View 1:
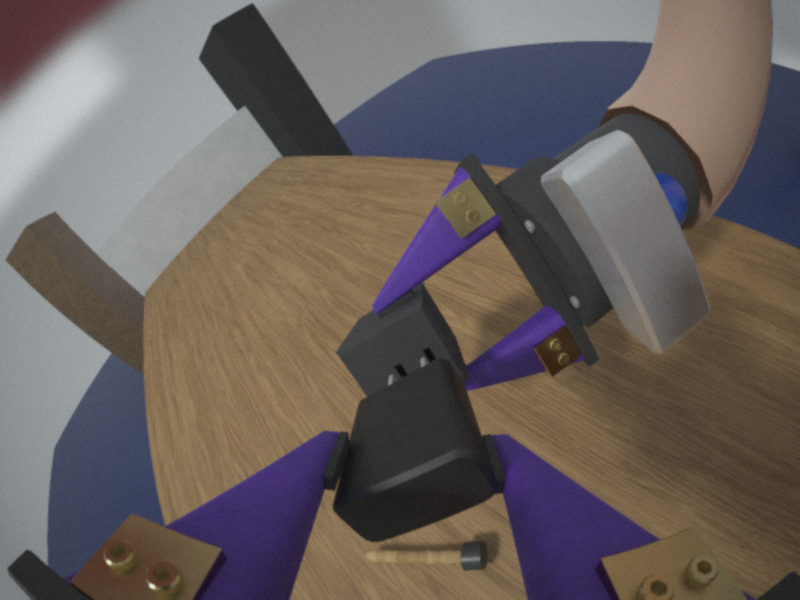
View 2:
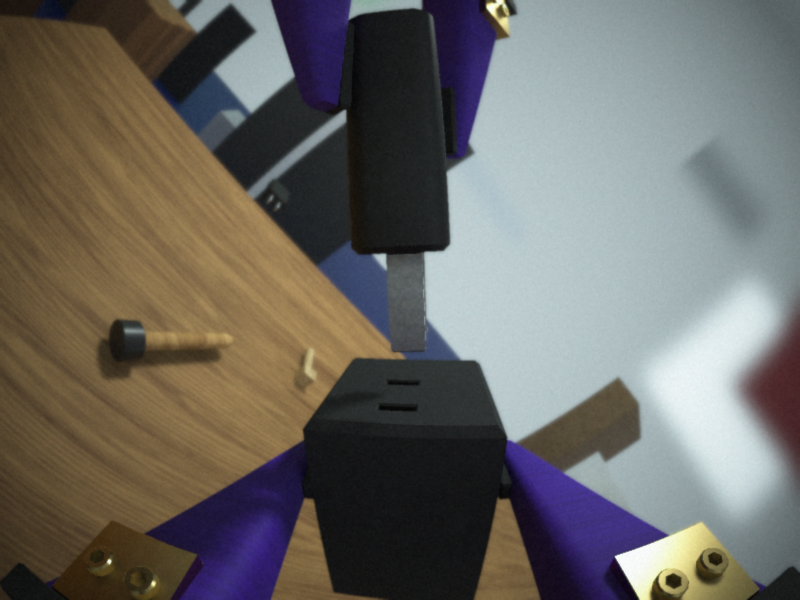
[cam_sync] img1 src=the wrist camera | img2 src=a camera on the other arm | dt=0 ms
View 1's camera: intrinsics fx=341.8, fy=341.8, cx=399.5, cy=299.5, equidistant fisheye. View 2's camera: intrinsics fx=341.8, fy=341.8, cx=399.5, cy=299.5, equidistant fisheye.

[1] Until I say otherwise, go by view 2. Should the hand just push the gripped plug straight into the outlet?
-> No. Tilt the gripped plug's back end 3° right, pivoting on its tip. Move the gripped plug 2 mm left and 1 mm towards the camera. Then push it straight in.
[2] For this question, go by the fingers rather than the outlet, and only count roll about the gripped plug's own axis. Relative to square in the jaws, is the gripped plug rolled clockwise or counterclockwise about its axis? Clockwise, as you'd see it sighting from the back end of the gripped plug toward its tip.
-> Counterclockwise
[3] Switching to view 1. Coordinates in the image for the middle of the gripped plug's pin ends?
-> (411, 373)
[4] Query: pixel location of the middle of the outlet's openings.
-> (416, 365)
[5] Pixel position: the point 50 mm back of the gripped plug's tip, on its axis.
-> (413, 467)
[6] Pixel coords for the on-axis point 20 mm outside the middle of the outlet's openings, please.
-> (416, 387)
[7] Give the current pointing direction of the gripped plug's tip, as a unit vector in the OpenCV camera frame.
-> [0.02, -0.22, 0.97]
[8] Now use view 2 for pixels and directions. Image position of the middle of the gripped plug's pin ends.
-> (411, 341)
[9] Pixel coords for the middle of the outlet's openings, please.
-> (399, 393)
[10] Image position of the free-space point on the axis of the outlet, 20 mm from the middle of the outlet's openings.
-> (399, 299)
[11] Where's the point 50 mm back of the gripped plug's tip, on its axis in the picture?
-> (399, 97)
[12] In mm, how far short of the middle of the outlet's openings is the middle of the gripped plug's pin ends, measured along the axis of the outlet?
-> 11 mm
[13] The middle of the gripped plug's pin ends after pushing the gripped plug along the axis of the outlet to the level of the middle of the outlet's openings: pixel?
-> (410, 392)
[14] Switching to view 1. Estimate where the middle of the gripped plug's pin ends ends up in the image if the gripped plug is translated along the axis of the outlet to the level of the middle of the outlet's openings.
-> (411, 361)
